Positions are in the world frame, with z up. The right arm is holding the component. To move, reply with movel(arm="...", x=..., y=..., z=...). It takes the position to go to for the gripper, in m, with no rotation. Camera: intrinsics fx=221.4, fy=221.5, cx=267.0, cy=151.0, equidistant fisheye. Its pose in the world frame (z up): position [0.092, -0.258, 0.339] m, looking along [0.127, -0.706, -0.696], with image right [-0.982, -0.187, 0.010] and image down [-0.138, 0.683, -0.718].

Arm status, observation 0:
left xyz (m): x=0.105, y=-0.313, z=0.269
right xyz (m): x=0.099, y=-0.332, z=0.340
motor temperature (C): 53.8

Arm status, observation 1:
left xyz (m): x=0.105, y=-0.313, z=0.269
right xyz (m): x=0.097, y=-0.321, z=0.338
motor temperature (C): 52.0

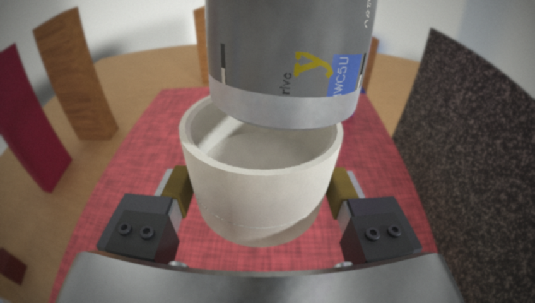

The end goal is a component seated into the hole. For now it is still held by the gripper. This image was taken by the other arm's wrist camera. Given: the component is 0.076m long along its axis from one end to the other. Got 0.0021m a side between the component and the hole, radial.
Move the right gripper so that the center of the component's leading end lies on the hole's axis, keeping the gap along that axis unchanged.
movel(arm="right", x=0.104, y=-0.322, z=0.338)
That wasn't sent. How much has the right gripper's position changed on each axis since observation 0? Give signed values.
x=-0.002, y=0.011, z=-0.002
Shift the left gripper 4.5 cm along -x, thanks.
movel(arm="left", x=0.060, y=-0.313, z=0.269)
